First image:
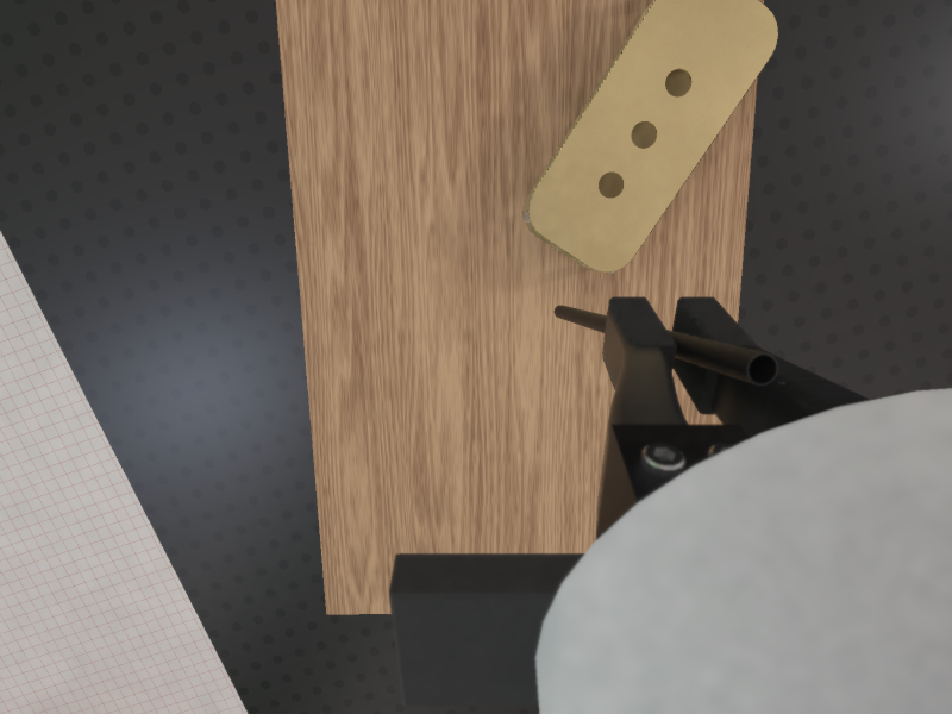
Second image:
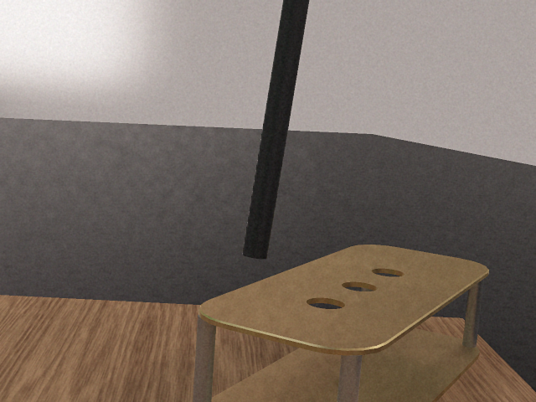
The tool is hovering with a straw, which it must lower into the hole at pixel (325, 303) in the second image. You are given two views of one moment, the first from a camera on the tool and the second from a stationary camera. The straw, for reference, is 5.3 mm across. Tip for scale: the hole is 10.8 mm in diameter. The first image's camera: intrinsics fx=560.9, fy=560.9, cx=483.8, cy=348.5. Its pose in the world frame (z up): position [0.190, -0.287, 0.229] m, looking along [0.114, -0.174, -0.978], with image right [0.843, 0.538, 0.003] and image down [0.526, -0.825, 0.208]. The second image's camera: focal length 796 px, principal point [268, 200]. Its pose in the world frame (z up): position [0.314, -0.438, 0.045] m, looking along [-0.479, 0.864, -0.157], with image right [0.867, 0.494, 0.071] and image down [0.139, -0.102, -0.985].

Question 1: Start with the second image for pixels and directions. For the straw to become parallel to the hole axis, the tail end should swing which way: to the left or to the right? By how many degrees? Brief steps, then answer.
Tip at [254, 256]
50 mm back along its center line: [293, 16]
If it were straight, that would be at [271, 11]
The difference has a component of 21.4 px to the right
At about 4.96 px/mm, that's 21.4 / 4.96 = 4.3 mm
Its tail end leans asin(4.3 / 50) = 5° that way, so its tip points to the left
So: 5° left
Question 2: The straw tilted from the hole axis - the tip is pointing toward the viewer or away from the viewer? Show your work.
If it were straight, the straw would be seen about 77° from end-on
It's seen about 82° from end-on
Its tail end leans 82 - 77 = 5° away from the viewer, so its tip points toward the viewer
So: Toward
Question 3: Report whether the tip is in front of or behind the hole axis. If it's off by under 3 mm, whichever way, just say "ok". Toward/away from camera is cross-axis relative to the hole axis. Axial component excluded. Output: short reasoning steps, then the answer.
The second image: tip at [254, 256], hole at [325, 303]
The first image: tip at [560, 311], hole at [611, 185]
Let g be the gap along the axis, d the offset away from the second image's camera, and s the offset to the right in the second image
s ≈ -17.8 mm
In the second image it looks 8.3 mm out along the axis: 0.96 g + 0.28 d + 0.01 s = 8.3
In the first image it looks 40.2 mm across the axis (down is positive): -0.91 d + 0.42 s = 40.2
Solving: g = 24.1 mm, d = -52.4 mm
So: In front
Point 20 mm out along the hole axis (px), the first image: [622, 181]
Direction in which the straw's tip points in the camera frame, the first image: [-0.10, -0.13, 0.99]
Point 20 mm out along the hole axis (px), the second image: [331, 232]
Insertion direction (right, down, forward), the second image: [-0.07, 0.99, 0.16]
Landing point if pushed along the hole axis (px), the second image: [246, 365]
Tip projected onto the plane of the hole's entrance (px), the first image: [553, 303]
